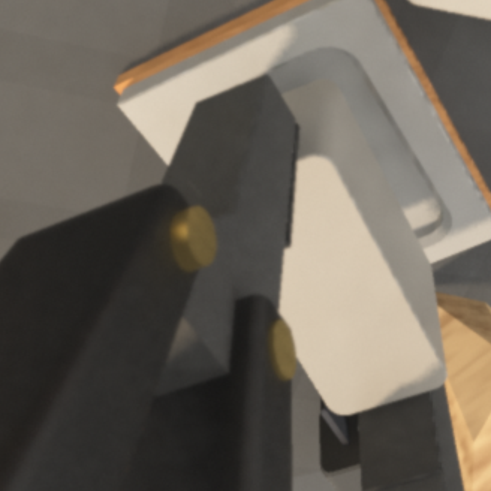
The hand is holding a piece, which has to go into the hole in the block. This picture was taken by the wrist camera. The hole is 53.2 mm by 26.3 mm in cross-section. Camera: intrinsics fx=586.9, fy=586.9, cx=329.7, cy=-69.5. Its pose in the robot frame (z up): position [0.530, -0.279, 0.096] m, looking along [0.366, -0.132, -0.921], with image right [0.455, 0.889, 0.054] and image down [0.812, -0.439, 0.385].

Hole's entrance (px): (340, 172)
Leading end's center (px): (335, 197)
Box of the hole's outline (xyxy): [211, 44, 453, 276]
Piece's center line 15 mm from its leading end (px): (332, 261)
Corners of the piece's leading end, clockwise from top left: (228, 114), (332, 73), (436, 273), (338, 306)
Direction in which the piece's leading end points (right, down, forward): [0.04, -0.27, 0.96]
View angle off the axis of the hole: 45 degrees
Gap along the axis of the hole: 5.3 mm
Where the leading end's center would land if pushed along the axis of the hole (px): (334, 175)
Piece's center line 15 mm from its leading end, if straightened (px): (341, 269)
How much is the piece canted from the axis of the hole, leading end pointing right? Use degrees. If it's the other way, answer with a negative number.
5
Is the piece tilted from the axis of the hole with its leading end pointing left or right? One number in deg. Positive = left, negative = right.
-5
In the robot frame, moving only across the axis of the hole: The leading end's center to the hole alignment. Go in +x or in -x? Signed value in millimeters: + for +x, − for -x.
-0.2
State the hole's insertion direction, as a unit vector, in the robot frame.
[0.00, 0.00, -1.00]
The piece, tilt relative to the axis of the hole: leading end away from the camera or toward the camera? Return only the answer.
Away
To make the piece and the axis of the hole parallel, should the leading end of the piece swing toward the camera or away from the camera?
Toward
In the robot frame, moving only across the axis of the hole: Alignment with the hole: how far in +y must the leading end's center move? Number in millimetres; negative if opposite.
1.6
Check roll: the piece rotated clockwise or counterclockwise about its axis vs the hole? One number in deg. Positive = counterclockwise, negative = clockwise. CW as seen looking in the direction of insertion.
-2
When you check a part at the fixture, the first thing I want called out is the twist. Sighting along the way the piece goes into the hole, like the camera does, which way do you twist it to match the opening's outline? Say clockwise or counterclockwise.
counterclockwise
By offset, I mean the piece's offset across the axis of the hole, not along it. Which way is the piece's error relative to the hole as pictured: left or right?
Left
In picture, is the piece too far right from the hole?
No
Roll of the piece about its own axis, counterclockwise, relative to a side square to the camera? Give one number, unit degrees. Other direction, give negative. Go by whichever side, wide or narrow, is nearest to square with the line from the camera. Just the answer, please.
27
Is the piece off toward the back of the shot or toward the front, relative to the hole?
Toward the back
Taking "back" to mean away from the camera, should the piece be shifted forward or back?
forward
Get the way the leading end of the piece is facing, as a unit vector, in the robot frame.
[0.15, 0.03, -0.99]
